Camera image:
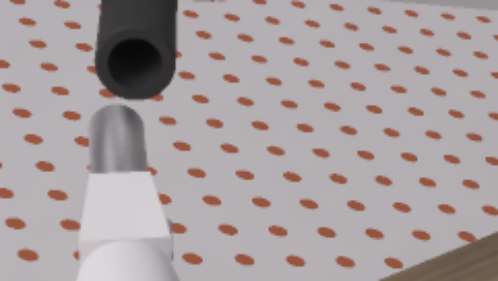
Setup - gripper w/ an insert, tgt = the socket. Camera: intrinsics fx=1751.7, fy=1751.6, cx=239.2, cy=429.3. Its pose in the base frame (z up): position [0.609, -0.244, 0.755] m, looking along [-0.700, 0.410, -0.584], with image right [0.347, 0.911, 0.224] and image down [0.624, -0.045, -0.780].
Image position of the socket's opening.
x=135, y=64
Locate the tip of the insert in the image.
x=116, y=127
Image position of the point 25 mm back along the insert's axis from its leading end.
x=125, y=264
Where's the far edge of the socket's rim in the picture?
x=133, y=89
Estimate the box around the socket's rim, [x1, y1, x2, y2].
[107, 38, 162, 89]
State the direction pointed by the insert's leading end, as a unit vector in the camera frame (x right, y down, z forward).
[-0.09, -0.65, 0.75]
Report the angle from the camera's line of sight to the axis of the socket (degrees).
23.0 deg
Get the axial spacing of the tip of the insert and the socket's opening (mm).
13.7 mm
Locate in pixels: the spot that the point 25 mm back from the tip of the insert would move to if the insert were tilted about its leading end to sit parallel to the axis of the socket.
x=106, y=240
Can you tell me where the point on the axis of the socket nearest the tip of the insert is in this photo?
x=131, y=115
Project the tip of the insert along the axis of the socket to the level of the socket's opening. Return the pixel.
x=120, y=75
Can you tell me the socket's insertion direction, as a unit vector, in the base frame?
[-0.94, 0.34, -0.04]
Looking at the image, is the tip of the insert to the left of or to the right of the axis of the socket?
left
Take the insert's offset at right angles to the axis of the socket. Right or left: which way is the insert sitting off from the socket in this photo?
left
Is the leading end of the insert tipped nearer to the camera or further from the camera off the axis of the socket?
nearer
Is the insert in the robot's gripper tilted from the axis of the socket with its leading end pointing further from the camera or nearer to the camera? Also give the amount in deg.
nearer, 5.9 deg
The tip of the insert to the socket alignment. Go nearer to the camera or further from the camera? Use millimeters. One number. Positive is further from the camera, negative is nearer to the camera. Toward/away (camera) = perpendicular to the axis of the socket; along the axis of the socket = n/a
-1.6
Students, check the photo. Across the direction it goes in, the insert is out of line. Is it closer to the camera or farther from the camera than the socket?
Farther
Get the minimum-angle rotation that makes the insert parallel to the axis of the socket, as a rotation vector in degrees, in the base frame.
[-2, -5, -5]
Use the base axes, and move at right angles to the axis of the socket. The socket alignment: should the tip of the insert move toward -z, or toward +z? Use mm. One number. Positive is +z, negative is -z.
1.7
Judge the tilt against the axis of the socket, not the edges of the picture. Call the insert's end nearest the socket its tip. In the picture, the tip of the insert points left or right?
left
